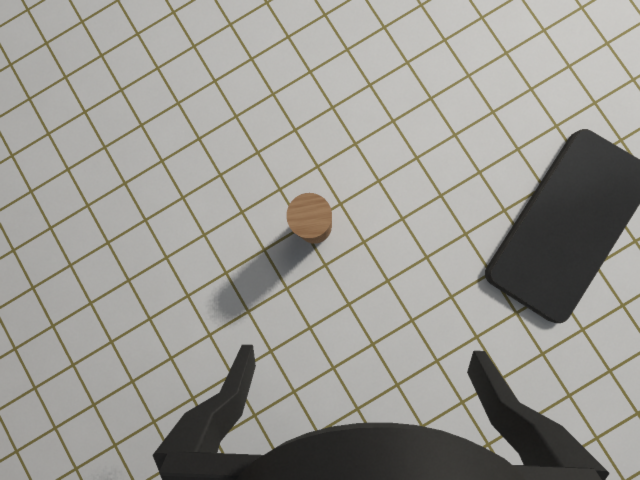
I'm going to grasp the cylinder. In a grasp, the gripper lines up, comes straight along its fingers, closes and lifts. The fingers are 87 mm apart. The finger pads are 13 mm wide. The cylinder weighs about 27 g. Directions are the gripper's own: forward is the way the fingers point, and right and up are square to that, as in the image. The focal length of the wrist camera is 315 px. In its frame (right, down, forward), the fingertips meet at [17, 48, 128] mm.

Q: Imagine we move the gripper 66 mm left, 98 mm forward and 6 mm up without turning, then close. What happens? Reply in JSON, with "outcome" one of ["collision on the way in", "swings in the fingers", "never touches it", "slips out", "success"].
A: {"outcome": "collision on the way in"}

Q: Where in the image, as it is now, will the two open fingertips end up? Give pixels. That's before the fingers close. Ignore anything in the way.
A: [189, 236] and [316, 237]

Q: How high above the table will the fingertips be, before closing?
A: 52 mm

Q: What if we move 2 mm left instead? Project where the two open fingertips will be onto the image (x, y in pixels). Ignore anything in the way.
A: [250, 355] and [465, 362]

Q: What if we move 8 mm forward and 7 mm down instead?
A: [259, 353] and [459, 359]

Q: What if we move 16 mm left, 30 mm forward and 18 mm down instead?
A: [239, 335] and [408, 339]

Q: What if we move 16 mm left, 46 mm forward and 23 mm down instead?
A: [248, 321] and [401, 325]
